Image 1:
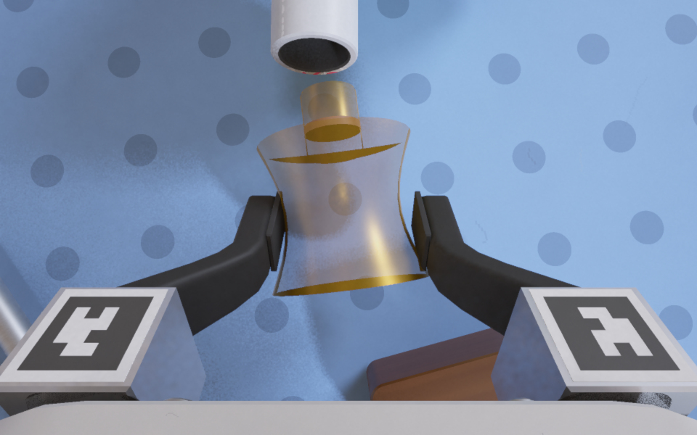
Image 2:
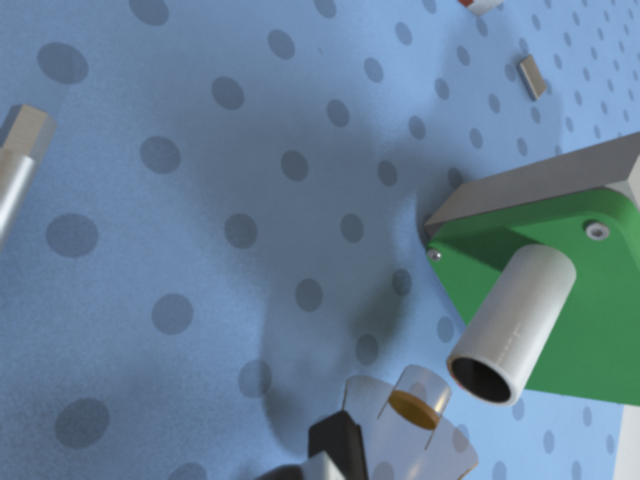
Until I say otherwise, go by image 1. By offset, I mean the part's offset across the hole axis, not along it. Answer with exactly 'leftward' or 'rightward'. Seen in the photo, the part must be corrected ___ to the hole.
leftward
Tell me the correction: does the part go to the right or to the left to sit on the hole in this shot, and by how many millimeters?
To the left, 3 millimeters
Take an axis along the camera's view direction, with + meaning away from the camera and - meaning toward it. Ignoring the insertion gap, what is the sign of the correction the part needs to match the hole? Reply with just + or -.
-
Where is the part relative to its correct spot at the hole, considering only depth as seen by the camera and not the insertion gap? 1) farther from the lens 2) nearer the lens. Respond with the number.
1
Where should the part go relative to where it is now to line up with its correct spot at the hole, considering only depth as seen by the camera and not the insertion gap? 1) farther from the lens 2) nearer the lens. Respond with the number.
2
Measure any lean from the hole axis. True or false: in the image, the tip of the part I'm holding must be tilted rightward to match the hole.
True
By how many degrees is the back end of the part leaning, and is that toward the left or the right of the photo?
7.2°, toward the right.
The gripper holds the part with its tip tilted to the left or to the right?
The tip is tilted to the left.
